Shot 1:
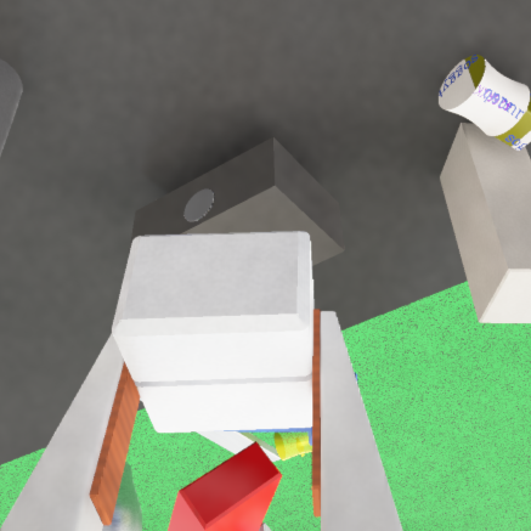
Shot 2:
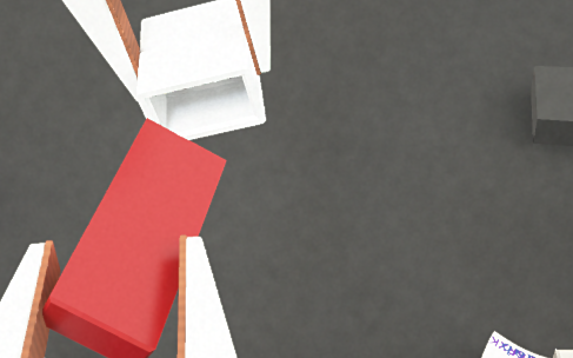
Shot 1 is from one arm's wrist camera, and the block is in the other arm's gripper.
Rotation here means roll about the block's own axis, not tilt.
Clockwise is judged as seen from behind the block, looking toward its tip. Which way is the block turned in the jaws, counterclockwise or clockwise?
Clockwise
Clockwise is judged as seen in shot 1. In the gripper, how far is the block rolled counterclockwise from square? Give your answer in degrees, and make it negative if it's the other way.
+27
